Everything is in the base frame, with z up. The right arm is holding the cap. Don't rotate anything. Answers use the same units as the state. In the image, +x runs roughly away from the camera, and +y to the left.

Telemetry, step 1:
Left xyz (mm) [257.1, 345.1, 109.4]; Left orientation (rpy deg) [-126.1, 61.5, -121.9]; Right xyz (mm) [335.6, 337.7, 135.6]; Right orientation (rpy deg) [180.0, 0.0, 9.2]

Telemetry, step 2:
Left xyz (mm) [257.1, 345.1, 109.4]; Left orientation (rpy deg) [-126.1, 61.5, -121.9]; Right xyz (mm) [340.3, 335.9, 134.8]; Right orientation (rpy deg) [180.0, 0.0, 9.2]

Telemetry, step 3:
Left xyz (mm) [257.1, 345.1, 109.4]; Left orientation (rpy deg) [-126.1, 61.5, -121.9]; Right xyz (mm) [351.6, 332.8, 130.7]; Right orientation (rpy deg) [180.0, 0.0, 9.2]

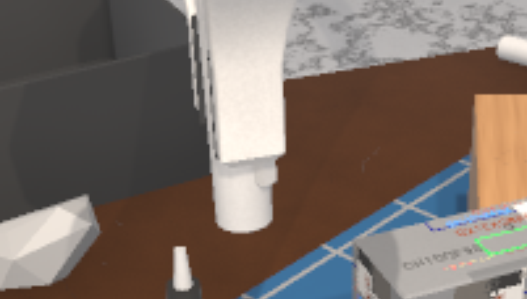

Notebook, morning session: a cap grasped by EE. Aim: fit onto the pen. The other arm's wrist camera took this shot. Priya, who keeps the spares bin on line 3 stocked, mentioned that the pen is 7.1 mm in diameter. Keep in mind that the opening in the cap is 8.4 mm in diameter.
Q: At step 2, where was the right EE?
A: [340.3, 335.9, 134.8]
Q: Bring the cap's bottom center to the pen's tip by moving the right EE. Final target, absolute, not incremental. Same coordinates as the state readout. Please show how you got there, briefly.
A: Now at [351.6, 332.8, 130.7]
Move by [-7.7, 12.3, -0.4]
x: 351.6 - 7.7 = 343.9
y: 332.8 + 12.3 = 345.1
z: 130.7 - 0.4 = 130.3
Answer: [343.9, 345.1, 130.3]
